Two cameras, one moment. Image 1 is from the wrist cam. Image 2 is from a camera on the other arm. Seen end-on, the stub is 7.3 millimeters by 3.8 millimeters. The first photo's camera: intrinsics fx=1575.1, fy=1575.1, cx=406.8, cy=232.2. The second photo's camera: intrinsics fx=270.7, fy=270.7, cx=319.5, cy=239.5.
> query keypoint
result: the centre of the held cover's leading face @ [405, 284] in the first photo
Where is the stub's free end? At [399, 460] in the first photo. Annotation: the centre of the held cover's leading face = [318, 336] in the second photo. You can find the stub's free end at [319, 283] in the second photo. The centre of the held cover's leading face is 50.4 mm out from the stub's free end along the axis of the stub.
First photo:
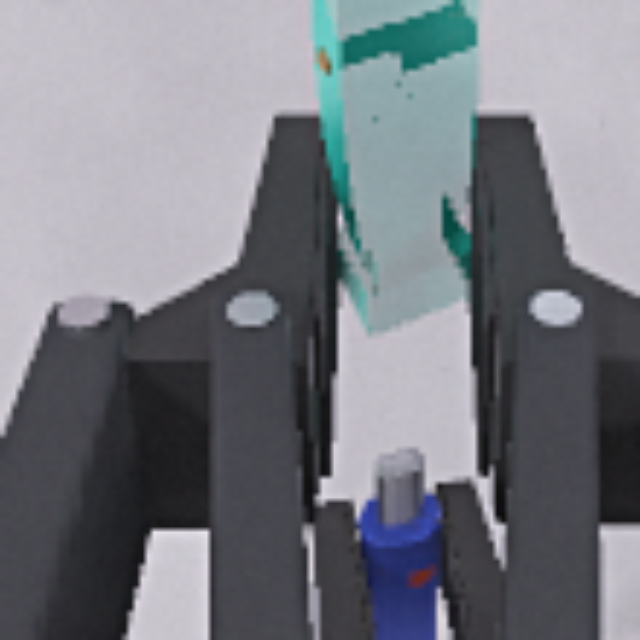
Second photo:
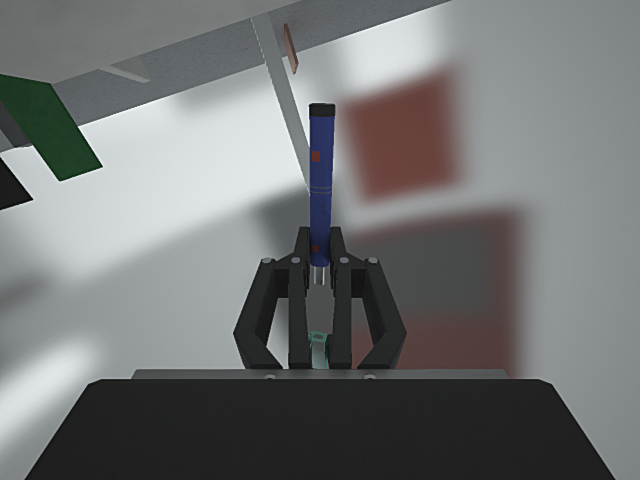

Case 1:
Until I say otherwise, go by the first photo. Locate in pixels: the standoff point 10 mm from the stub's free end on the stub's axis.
[398, 426]
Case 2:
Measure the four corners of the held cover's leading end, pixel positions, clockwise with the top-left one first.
[336, 273], [439, 232], [475, 296], [370, 339]
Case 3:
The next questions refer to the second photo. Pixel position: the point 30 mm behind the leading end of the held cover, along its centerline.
[318, 362]
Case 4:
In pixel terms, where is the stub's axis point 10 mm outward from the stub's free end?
[319, 294]
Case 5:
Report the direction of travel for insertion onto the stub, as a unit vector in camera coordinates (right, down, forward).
[0.01, -0.85, -0.52]
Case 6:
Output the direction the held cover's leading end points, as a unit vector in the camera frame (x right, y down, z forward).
[-0.01, -0.88, -0.47]
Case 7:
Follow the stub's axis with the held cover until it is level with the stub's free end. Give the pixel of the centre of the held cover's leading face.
[318, 287]
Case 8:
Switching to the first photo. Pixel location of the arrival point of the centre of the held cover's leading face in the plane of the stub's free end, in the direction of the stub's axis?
[406, 484]
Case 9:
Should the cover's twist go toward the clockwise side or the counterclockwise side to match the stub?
clockwise
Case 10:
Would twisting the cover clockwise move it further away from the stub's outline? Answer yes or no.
No
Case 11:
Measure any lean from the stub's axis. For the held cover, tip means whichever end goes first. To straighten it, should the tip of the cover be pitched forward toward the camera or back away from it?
The tip should be pitched forward toward the camera.
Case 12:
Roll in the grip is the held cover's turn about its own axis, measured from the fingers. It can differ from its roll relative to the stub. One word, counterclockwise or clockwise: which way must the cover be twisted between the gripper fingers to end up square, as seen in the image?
clockwise
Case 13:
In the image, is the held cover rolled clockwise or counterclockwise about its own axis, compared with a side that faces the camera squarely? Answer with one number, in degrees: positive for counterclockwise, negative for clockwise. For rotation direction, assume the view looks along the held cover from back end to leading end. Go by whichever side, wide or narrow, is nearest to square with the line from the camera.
23
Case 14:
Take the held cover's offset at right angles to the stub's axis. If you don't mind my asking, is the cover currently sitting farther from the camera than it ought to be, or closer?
closer
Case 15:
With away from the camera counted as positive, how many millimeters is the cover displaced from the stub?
-3.7 mm
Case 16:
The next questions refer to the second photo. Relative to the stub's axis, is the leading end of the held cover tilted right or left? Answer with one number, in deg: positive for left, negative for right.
2
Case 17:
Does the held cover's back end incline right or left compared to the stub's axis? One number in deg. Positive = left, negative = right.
-2
